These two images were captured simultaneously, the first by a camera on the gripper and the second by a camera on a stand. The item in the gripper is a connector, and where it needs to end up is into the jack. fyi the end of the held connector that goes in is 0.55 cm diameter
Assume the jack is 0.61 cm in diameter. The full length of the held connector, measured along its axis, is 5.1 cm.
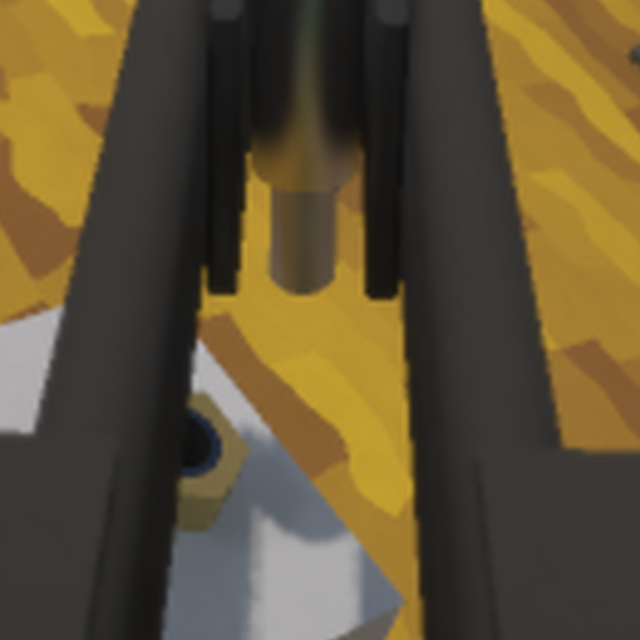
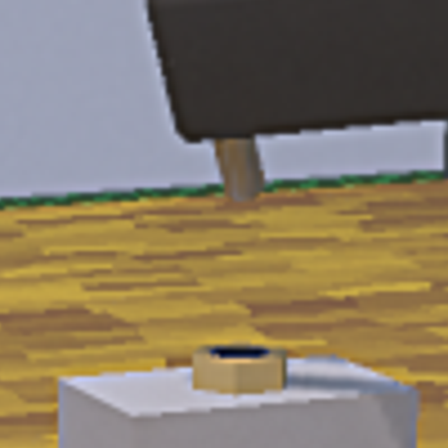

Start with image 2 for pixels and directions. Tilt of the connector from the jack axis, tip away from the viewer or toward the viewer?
Away
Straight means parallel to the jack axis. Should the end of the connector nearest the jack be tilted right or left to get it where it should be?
left
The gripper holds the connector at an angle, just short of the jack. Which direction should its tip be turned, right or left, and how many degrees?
Left, 12 degrees
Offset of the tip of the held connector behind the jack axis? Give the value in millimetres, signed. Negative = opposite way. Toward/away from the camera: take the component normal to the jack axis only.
4.5
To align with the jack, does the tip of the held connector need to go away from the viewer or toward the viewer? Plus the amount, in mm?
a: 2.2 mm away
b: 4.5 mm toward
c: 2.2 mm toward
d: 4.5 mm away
b
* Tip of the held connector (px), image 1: (302, 281)
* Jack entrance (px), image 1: (178, 439)
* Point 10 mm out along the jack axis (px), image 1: (213, 357)
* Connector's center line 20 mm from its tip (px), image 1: (307, 63)
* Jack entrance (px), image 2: (239, 352)
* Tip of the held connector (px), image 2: (246, 194)
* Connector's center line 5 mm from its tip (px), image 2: (238, 160)
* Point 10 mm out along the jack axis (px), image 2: (239, 276)
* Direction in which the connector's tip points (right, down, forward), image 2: [0.27, 0.88, 0.39]
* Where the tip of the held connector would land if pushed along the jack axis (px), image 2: (245, 345)
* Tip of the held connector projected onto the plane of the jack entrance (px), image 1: (228, 449)
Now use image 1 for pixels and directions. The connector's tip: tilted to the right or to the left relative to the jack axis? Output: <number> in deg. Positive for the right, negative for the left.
19
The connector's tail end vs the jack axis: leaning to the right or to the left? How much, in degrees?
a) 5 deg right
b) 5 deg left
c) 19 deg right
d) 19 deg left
d
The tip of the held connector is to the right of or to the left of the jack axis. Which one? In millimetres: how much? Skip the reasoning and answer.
Right, 4.3 mm
